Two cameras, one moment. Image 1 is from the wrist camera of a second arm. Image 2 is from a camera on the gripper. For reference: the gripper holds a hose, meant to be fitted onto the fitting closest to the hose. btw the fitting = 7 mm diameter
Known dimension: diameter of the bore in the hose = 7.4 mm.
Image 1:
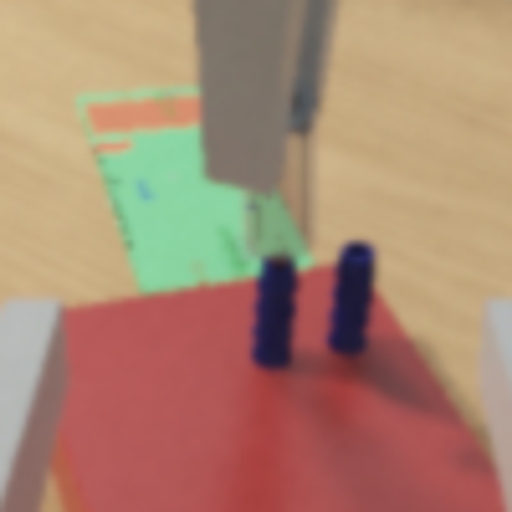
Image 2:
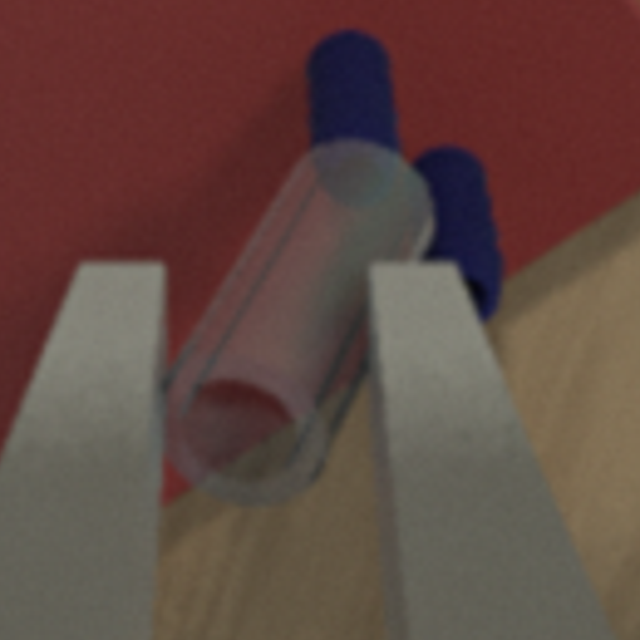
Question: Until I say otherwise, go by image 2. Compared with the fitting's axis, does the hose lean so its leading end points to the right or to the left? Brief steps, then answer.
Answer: Leading end at (360, 207)
20 mm back along its center line: (282, 350)
If it were straight, that would be at (373, 356)
The difference has a component of 89.6 px to the left
At about 15.69 px/mm, that's 89.6 / 15.69 = 5.7 mm
Its back end leans asin(5.7 / 20) = 17° that way, so its leading end points to the right
So: Right
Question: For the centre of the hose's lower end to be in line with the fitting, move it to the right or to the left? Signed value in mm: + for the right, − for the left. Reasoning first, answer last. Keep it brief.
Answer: Leading end at (360, 207), fitting at (357, 176)
Gap along the axis ≈ 5.2 mm
Pushed straight on, it lands at (357, 174)
Its miss has a component of 0.2 px to the right
Scale that way ≈ 13.53 px/mm
Offset = 0.2 / 13.53 = 0.0 mm
So: 0.0
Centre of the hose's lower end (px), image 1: (280, 236)
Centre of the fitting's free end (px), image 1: (279, 263)
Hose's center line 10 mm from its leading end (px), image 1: (279, 194)
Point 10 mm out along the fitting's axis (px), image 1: (283, 210)
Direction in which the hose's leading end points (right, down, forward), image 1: [0.03, 0.61, 0.79]
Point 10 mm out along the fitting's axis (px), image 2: (363, 241)
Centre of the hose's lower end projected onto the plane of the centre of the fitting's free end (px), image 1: (278, 263)
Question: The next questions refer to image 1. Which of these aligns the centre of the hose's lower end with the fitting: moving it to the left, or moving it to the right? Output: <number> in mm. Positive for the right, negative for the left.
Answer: 0.2
